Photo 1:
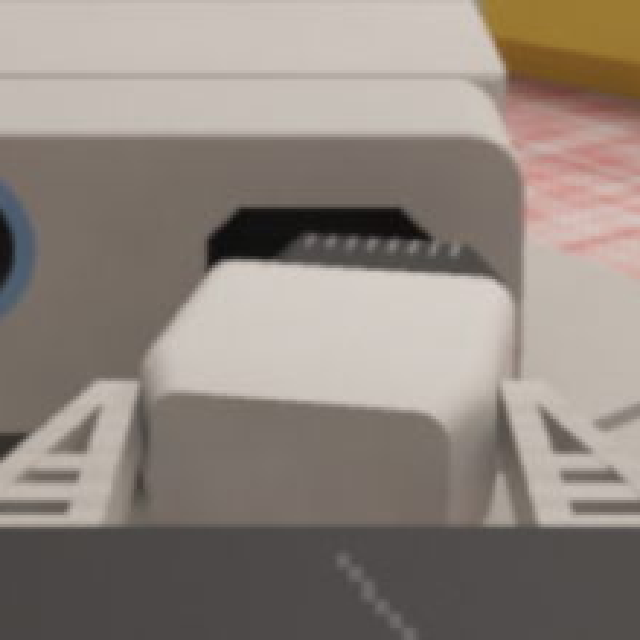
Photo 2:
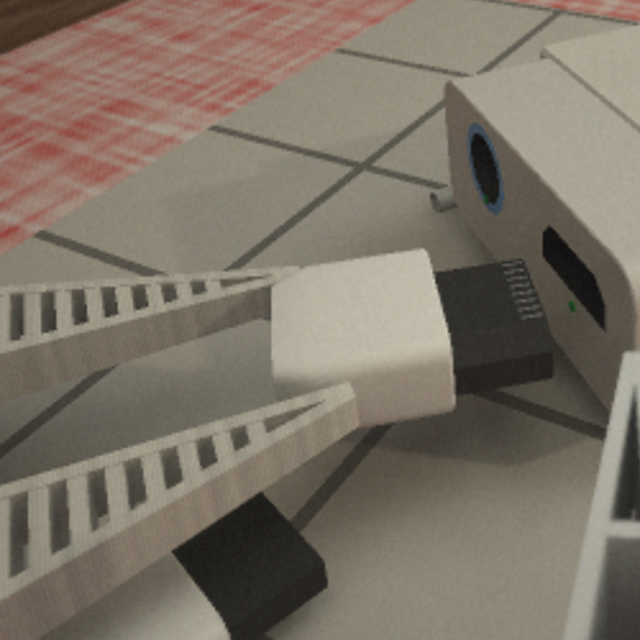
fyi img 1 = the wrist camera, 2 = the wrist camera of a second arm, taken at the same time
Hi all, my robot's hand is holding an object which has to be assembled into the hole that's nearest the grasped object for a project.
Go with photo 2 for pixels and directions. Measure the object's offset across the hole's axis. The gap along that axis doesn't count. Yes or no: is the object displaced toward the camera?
Yes
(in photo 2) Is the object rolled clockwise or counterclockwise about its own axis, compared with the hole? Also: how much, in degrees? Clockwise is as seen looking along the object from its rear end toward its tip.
0°
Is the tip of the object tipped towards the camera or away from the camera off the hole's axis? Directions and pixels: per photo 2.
towards
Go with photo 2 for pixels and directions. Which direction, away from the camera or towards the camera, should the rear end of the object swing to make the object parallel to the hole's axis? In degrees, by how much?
8° towards
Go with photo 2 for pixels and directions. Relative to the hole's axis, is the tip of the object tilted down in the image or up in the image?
down
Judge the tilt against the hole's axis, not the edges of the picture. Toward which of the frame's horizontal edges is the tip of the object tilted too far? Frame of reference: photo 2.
Toward the bottom edge
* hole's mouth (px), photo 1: [319, 248]
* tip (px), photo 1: [385, 281]
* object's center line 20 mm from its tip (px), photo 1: [349, 357]
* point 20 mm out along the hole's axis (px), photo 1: [319, 320]
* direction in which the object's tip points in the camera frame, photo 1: [0.20, -0.17, 0.96]
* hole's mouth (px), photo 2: [572, 271]
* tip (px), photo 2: [535, 309]
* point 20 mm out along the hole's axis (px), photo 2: [466, 304]
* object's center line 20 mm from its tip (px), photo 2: [416, 329]
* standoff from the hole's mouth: 10 mm
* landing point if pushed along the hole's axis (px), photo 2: [589, 291]
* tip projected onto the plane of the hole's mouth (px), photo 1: [381, 246]
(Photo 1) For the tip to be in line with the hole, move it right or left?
left
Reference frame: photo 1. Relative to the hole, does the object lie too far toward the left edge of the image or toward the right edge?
It lies too far toward the right edge.
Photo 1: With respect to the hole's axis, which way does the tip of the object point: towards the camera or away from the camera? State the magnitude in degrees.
2° away
